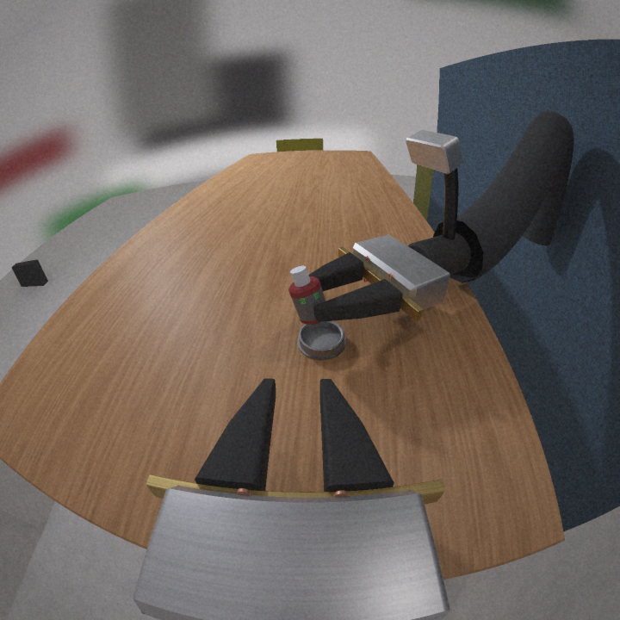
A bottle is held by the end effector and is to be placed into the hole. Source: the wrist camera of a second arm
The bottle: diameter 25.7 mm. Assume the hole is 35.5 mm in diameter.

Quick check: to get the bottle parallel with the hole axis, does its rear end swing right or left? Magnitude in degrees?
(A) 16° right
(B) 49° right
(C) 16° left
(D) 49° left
A
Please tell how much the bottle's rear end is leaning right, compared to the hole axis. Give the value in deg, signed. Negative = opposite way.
-16
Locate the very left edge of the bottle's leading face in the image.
(303,320)
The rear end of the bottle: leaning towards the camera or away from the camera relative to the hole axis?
Away
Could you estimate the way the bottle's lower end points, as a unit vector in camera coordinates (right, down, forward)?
[0.31, 0.83, 0.46]
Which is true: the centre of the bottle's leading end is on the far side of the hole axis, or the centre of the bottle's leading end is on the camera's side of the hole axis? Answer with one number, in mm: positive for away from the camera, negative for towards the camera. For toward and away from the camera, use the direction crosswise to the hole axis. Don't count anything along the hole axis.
-2.8
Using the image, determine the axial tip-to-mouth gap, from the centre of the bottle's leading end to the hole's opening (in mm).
22.3 mm
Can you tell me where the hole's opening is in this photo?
(321,333)
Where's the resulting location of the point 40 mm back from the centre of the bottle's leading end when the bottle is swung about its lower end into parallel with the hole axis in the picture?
(313,277)
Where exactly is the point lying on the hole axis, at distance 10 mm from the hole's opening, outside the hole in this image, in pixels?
(321,325)
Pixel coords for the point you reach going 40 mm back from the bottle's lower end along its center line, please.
(300,275)
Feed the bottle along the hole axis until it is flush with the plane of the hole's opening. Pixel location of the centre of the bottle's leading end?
(315,335)
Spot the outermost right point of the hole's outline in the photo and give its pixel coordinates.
(341,333)
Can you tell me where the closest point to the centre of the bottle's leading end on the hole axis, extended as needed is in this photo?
(321,314)
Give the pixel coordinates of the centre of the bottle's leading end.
(315,317)
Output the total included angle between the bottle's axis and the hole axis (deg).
18°
